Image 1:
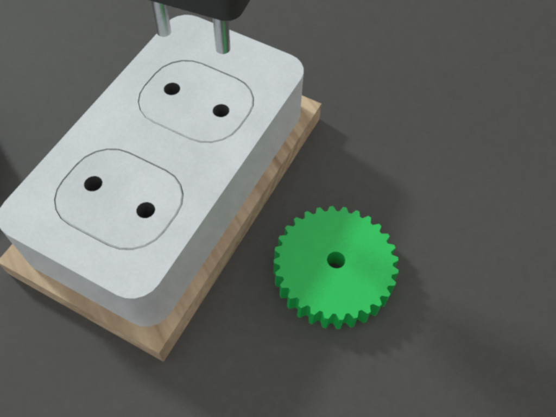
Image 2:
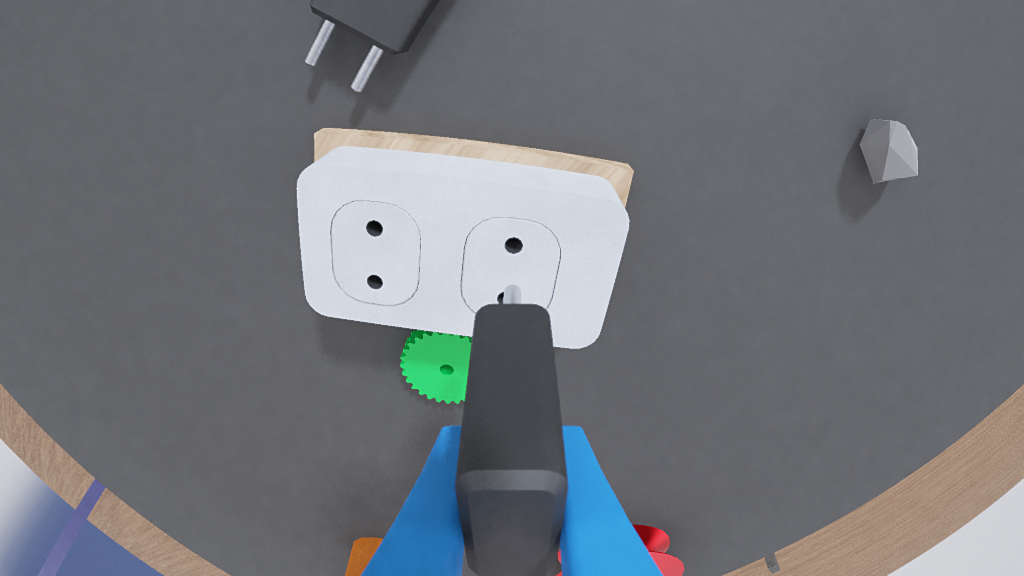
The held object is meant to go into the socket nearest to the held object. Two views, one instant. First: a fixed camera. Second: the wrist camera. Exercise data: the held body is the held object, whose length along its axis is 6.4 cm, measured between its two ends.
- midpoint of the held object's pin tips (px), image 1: (193,41)
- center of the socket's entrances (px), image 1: (196,99)
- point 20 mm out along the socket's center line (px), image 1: (189,55)
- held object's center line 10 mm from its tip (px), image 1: (189,14)
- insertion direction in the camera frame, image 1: [-0.02, 0.50, 0.86]
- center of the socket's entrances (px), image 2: (509,273)
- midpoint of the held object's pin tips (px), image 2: (512,321)
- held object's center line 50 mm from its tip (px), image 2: (511,475)
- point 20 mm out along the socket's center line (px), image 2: (507,308)
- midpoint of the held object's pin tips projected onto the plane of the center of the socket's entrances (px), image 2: (514,276)
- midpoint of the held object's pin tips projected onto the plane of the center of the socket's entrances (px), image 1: (201,97)
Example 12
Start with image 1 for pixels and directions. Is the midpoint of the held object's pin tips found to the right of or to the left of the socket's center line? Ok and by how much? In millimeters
right, 1.7 mm
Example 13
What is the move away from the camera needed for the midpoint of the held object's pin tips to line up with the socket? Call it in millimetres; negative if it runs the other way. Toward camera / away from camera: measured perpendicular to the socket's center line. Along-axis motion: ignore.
-0.7
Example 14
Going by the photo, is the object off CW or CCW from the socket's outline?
It's off 8° CCW.
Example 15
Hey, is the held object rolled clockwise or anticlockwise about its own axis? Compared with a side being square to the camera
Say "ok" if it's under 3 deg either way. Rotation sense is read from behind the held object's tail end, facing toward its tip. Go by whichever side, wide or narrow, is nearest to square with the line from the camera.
clockwise
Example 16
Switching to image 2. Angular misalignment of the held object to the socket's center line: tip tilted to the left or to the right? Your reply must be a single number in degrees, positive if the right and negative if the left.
-1
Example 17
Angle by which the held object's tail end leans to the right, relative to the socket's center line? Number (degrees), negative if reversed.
1
